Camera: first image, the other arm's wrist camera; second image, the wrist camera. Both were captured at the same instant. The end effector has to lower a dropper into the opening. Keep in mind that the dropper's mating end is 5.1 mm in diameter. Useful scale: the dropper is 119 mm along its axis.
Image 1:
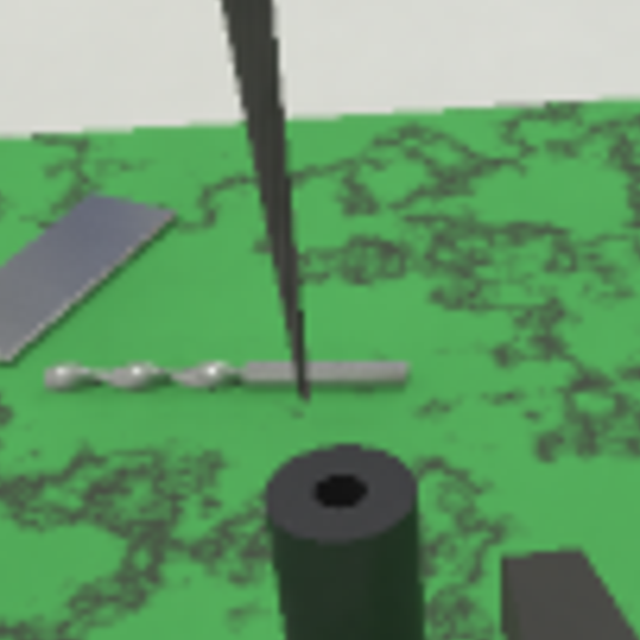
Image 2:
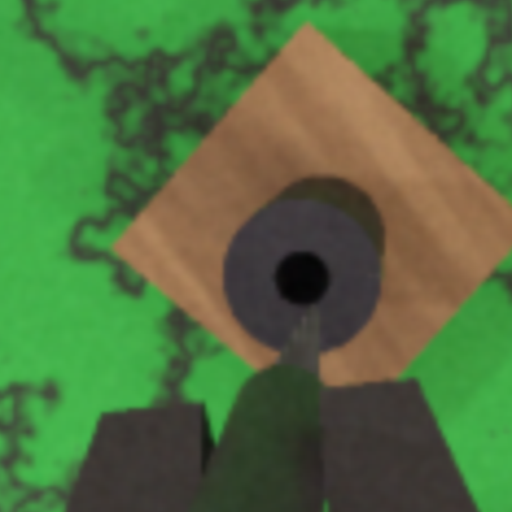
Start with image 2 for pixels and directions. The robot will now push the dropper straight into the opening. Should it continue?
No. Swing the dropper's back end 2° up in the image, pivoting on its tip. Shift the dropper 2 mm left and 2 mm up in the image. Then push it straight in.
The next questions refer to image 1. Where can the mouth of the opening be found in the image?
[340, 491]
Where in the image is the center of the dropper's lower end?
[305, 399]
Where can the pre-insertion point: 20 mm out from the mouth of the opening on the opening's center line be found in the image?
[322, 322]
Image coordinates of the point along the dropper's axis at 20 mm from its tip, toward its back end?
[277, 209]
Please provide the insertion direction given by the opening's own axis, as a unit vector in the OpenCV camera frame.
[0.02, 0.69, 0.72]
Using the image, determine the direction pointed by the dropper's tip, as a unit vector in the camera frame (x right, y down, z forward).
[0.05, 0.71, 0.70]
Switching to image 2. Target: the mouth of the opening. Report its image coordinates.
[302, 278]
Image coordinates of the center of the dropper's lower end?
[313, 311]
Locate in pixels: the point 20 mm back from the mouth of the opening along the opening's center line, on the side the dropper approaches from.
[291, 299]
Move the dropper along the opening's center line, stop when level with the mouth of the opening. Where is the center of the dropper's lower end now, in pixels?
[317, 299]
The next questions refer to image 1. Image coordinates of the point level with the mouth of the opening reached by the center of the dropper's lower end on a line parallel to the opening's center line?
[316, 487]
